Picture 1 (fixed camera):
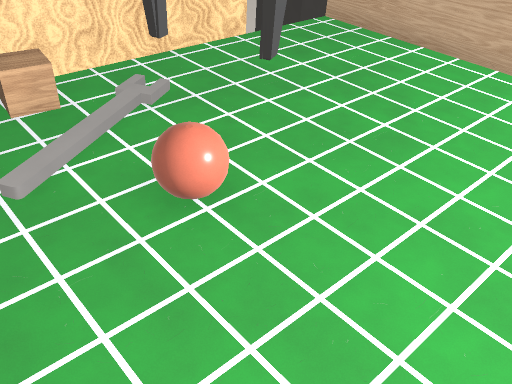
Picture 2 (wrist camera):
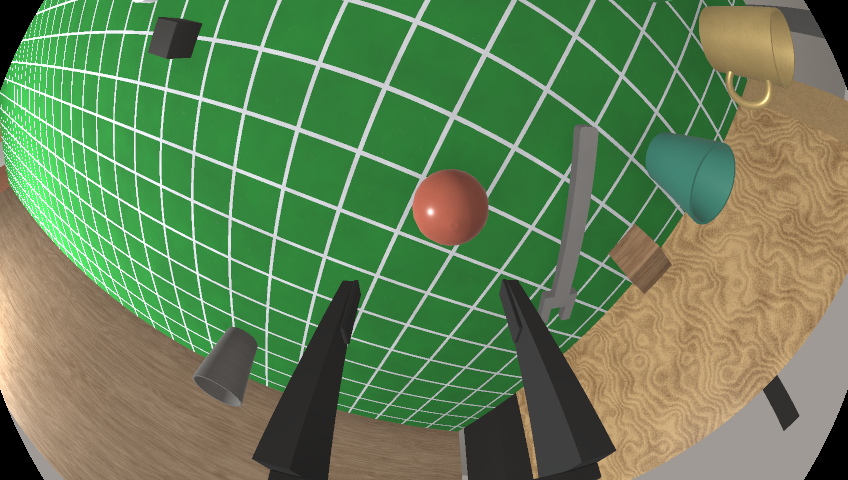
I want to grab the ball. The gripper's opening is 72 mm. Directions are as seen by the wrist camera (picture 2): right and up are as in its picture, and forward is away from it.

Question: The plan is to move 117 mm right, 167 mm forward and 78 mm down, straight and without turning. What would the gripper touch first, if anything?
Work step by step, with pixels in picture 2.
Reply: Path of the gripper's tip: (430, 287) to (525, 326)
Height above the table: 122 mm to 21 mm
Nothing is in the way.
Answer: Nothing

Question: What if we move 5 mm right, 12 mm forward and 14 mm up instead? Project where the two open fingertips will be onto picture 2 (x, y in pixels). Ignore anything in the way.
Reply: (373, 257) and (503, 257)

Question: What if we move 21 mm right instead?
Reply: (400, 288) and (537, 285)

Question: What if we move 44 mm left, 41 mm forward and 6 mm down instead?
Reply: (312, 283) and (416, 286)

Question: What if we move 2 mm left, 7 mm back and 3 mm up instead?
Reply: (352, 282) and (500, 282)

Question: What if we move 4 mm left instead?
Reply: (352, 287) and (492, 286)

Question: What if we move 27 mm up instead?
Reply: (359, 234) and (501, 234)

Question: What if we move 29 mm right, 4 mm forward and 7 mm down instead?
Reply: (417, 299) and (547, 295)

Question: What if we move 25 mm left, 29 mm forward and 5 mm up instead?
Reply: (331, 271) and (447, 271)
